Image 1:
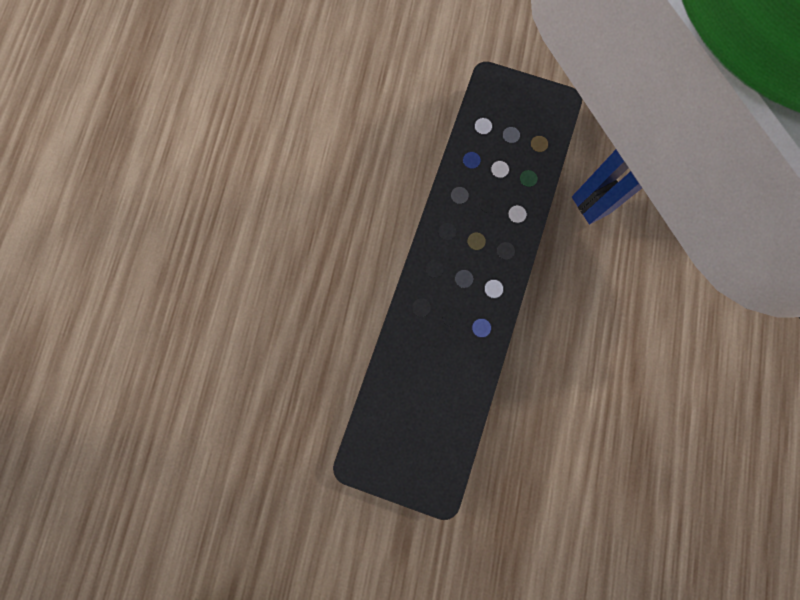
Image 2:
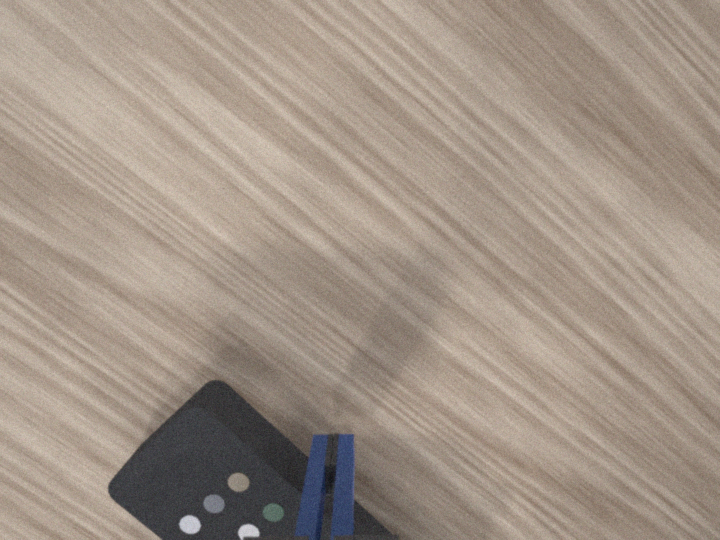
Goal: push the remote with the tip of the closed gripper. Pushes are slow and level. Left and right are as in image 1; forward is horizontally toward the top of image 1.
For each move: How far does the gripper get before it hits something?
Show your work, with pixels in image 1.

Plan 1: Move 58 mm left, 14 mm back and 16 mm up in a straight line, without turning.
Path of the gripper's tip: (590, 205) to (456, 224)
Height above the table: 12 mm to 28 mm
After 10 mm, a finger hits the remote at (550, 199).
Answer: About 10 mm
